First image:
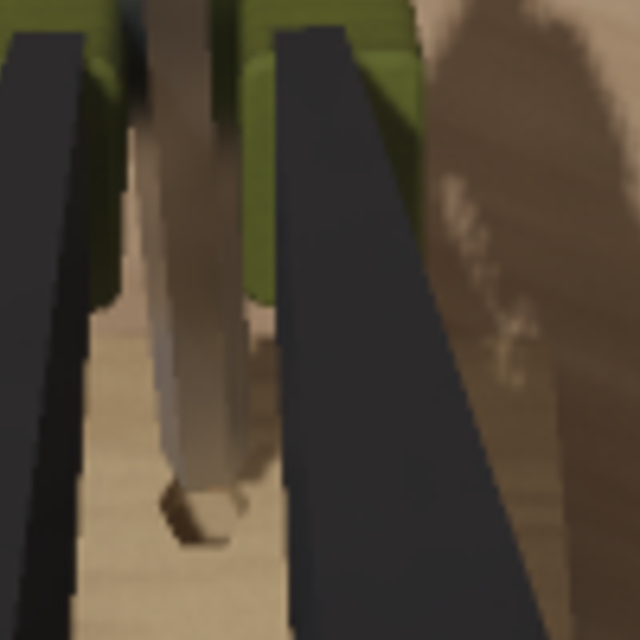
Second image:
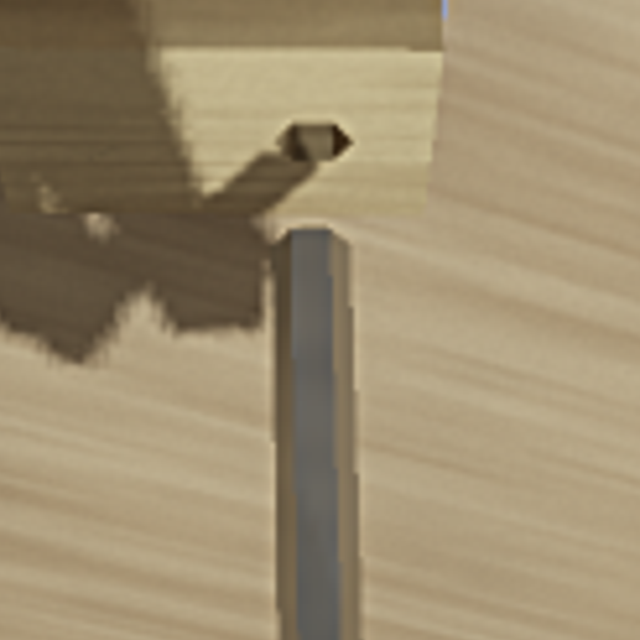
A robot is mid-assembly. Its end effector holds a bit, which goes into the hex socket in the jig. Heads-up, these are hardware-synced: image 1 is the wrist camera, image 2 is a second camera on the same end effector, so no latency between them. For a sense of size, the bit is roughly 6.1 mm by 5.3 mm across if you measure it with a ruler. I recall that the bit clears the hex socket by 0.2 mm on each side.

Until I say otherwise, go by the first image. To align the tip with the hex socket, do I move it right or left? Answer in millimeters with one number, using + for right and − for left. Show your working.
Tip at (206, 452), hex socket at (203, 503)
Gap along the axis ≈ 8.3 mm
Pushed straight in, it lands at (207, 490)
Its miss has a component of 3.9 px right
Scale that way ≈ 14.26 px/mm
Offset = 3.9 / 14.26 = 0.3 mm
=> -0.3
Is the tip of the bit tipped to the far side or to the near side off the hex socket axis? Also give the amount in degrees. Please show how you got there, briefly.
If it were straight, the bit would be seen about 17° from end-on
It's seen about 20° from end-on
Its rear end leans 20 - 17 = 3° to the far side, so its tip points to the near side
=> Near side, 3°
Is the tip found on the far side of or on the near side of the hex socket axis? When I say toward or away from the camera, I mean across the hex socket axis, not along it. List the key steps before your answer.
The first image: tip at (206, 452), hex socket at (203, 503)
The second image: tip at (310, 240), hex socket at (313, 141)
Let g be the gap along the axis, d the offset away from the first image's camera, and s the offset to the right in the first image
s ≈ 0.3 mm
In the first image it looks 3.1 mm out along the axis: 0.28 g + 0.96 d = 3.1
In the second image it looks 7.5 mm out along the axis: 0.85 g + 0.52 d + 0.02 s = 7.5
Solving: g = 8.3 mm, d = 0.8 mm
=> Far side
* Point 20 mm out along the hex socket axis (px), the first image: (201, 408)
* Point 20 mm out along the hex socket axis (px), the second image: (314, 373)
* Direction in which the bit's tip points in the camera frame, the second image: [-0.03, -0.94, 0.35]
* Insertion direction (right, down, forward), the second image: [-0.02, -0.92, 0.39]
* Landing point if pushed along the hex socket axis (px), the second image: (310, 147)
